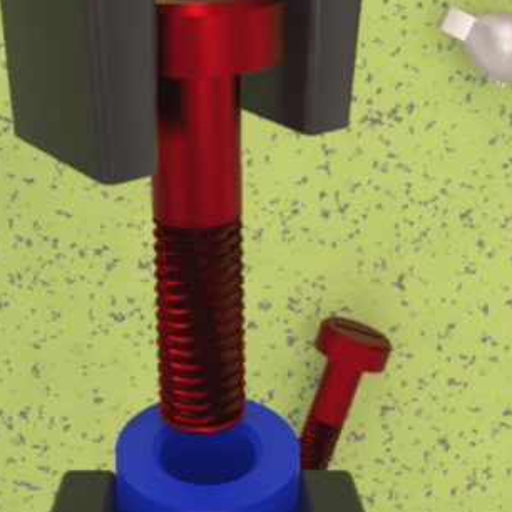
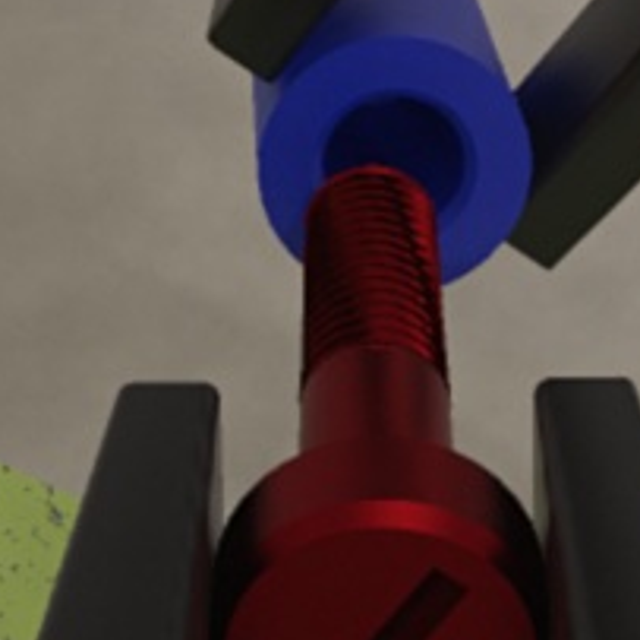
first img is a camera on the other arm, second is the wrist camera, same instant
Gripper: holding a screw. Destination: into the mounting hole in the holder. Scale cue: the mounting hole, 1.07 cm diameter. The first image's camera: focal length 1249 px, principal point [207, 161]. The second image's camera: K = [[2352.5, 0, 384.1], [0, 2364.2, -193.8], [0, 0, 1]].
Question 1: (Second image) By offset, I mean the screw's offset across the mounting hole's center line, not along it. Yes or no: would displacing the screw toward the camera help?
Yes
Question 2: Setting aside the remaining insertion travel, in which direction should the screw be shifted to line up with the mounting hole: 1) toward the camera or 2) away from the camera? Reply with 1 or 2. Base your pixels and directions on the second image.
1
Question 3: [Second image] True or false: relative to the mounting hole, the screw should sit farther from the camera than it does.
False
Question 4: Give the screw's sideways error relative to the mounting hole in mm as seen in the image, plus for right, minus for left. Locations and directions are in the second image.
-2.5 mm
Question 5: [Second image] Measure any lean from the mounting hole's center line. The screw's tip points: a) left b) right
b
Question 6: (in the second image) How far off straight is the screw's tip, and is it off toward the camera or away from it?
6°, toward the camera
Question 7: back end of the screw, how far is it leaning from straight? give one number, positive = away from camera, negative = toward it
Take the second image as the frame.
+6°
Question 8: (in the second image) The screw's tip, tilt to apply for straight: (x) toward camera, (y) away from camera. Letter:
y
